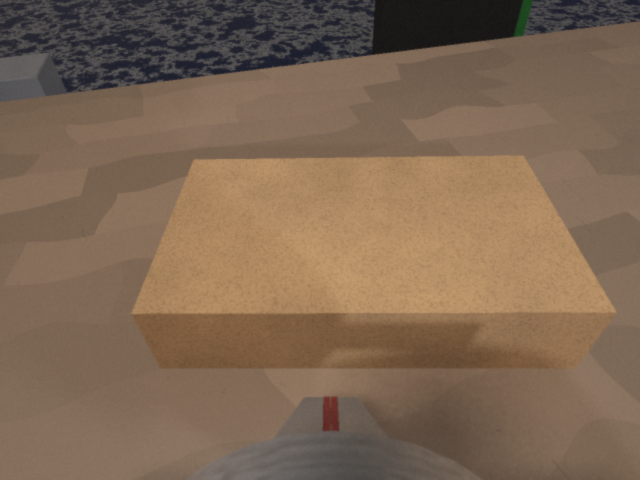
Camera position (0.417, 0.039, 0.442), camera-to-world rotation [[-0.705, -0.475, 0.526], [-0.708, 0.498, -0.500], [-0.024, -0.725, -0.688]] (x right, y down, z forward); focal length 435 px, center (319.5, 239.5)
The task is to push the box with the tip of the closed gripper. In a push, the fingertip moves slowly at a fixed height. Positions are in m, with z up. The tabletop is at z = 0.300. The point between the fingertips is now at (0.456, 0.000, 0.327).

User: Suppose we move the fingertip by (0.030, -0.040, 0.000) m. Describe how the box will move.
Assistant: It slides along with almost no turn.

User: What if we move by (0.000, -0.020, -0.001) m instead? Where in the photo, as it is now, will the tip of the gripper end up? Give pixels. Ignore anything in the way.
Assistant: (377, 361)

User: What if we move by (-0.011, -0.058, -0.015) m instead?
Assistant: (468, 334)
